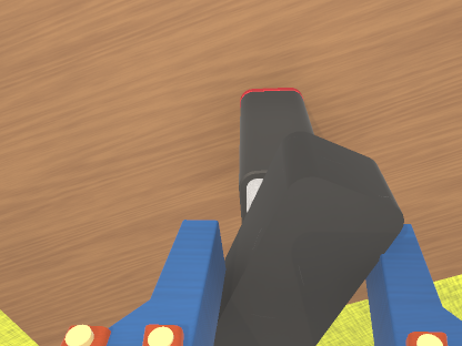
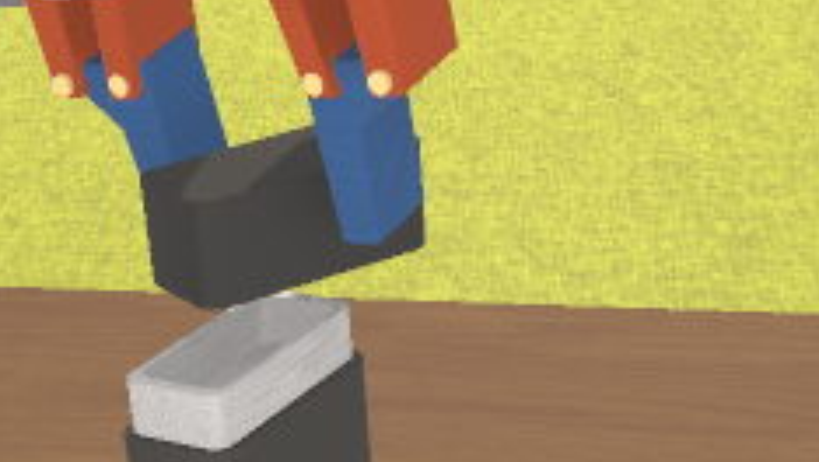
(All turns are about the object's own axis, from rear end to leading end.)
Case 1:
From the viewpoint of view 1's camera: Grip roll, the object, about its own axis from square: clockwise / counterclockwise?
clockwise

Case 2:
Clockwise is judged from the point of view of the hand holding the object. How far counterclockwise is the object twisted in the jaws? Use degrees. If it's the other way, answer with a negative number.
-24.6

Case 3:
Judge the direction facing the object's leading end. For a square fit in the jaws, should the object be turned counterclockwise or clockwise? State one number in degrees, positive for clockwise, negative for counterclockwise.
+24.6
